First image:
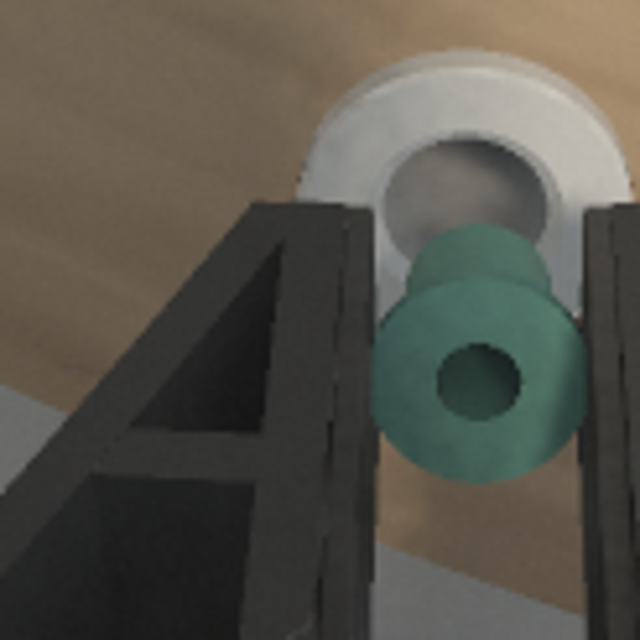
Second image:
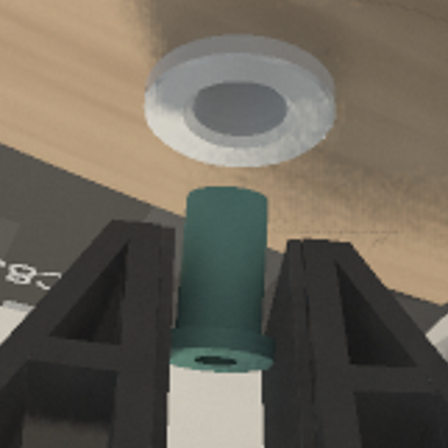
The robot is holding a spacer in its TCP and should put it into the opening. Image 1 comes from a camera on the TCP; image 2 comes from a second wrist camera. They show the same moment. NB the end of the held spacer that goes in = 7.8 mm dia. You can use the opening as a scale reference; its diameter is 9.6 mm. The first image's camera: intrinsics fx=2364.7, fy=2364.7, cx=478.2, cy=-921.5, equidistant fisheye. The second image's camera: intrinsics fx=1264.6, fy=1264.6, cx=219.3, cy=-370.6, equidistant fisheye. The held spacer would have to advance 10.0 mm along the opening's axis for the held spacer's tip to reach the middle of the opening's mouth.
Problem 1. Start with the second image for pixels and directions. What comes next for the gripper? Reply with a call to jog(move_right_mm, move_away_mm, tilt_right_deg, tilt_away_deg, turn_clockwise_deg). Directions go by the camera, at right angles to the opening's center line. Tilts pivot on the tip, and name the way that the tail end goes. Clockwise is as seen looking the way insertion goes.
jog(0.8, -0.5, 2, -14, 0)
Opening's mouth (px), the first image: [465, 216]
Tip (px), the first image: [478, 291]
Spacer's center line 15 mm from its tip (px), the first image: [478, 374]
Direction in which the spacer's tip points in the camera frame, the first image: [0.00, 0.23, 0.97]
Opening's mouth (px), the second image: [239, 116]
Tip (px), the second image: [227, 199]
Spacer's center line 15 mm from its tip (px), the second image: [216, 348]
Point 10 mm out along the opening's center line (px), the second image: [236, 197]
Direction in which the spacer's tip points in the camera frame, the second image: [0.07, -0.70, 0.71]
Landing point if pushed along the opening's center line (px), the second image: [231, 118]
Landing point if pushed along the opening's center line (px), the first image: [478, 208]
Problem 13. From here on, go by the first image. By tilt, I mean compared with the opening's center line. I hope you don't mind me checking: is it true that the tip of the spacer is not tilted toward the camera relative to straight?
Yes
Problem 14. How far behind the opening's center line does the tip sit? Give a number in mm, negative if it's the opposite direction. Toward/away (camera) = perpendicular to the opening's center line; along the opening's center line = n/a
-1
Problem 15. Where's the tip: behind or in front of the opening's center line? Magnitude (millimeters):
In front, 1 mm
